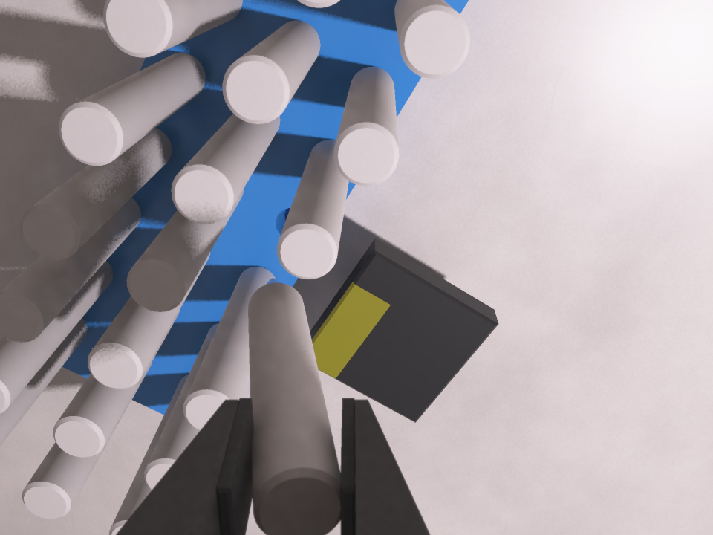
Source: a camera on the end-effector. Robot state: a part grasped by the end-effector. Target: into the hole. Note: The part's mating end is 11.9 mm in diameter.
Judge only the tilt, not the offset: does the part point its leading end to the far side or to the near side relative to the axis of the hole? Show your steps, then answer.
Leading end at [273, 282]
50 mm back along its center line: [283, 366]
If it were straight, that would be at [238, 383]
The difference has a component of 26.8 px to the near side
At about 3.83 px/mm, that's 26.8 / 3.83 = 7.0 mm
Its rear end leans asin(7.0 / 50) = 8° that way, so its leading end points to the far side
So: Far side

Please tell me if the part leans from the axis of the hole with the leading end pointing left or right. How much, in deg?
Left, 9 deg
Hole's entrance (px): [292, 224]
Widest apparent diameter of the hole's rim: 35 px
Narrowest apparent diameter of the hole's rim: 32 px
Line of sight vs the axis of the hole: 23 deg
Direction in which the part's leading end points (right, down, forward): [-0.15, -0.35, 0.92]

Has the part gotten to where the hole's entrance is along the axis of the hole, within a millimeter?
No
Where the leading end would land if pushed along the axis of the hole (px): [294, 217]
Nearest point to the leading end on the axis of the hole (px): [270, 290]
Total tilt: 12 deg
